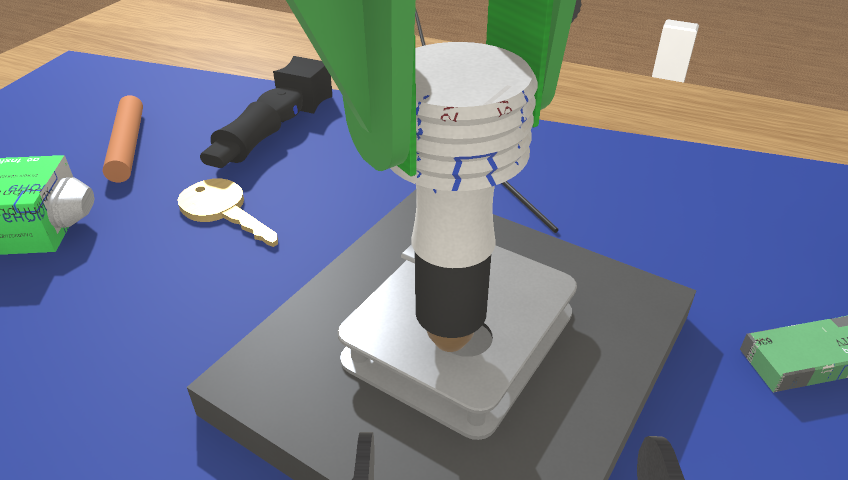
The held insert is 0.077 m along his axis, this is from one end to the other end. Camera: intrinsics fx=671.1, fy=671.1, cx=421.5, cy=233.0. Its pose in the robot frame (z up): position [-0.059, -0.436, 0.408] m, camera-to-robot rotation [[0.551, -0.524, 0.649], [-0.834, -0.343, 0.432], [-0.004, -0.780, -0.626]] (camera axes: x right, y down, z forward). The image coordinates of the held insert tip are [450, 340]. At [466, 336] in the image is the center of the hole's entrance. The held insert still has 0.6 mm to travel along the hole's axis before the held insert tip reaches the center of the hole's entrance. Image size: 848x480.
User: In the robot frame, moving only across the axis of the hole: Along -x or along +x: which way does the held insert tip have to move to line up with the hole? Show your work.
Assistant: Move right ≈ 4.3 mm, along [0.49, -0.87, 0.00]
Move to the far side ≈ 2.3 mm, along [0.87, 0.49, 0.00]
x: 4.3 × 0.49 + 2.3 × 0.87 = 4.1 mm
Answer: +x
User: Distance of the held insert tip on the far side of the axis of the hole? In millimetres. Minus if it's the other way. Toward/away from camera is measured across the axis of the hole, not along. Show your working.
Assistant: Lower end at [450, 340], hole at [466, 336]
Gap along the axis ≈ 0.6 mm
Pushed straight in, it lands at [450, 341]
Its miss has a component of 6.3 px to the near side
Scale that way ≈ 2.78 px/mm
Offset = 6.3 / 2.78 = 2.3 mm
Answer: -2.3
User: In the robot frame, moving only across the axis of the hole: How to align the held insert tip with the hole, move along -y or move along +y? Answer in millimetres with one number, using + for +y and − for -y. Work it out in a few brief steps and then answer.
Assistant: Move right ≈ 4.3 mm, along [0.49, -0.87, 0.00]
Move to the far side ≈ 2.3 mm, along [0.87, 0.49, 0.00]
y: 4.3 × -0.87 + 2.3 × 0.49 = -2.6 mm
Answer: -2.6
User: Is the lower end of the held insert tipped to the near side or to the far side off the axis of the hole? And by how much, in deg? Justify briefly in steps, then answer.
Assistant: If it were straight, the held insert would be seen about 42° from end-on
It's seen about 42° from end-on
Its top leans 42 - 42 = 0°
Answer: 0 deg
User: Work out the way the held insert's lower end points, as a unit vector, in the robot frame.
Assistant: [0.00, 0.00, -1.00]
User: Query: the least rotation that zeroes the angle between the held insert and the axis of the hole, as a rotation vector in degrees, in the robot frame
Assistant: [0, 0, 0]
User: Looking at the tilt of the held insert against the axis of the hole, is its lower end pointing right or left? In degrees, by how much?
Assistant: 0 deg
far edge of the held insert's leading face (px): [450, 328]
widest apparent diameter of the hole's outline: 53 px
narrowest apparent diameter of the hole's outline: 39 px
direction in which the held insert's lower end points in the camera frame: [0.00, 0.78, 0.63]
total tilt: 0 deg
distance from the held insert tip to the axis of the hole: 4.8 mm
